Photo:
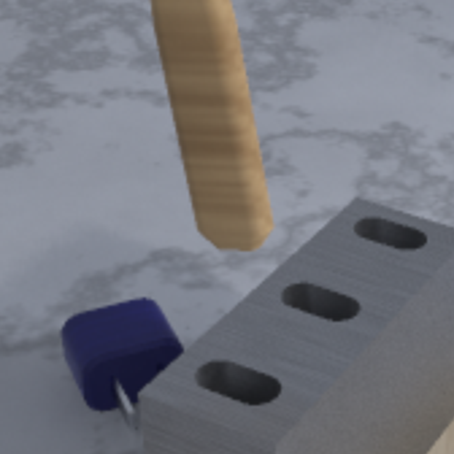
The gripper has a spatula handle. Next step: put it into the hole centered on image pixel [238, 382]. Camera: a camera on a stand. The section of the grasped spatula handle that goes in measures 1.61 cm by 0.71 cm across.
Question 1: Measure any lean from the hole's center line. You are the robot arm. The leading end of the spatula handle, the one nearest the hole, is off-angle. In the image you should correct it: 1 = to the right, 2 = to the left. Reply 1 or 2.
2

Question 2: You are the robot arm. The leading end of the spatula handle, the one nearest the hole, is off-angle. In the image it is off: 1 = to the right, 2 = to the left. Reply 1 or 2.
1

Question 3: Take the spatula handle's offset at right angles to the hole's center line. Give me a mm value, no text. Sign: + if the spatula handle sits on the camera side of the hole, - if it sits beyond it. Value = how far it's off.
-12

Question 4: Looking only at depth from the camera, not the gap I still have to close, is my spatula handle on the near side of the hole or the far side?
It's on the far side.

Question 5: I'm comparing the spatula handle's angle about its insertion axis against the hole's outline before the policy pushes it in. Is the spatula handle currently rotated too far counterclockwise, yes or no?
Yes.

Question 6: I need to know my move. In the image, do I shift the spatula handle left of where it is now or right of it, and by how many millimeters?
Left of it, 2 mm

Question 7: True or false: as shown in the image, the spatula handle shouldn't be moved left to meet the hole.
False

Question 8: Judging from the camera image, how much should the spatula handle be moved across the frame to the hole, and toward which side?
2 mm toward the left

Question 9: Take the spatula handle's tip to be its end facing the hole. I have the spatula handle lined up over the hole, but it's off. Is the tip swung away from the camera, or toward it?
Toward the camera.
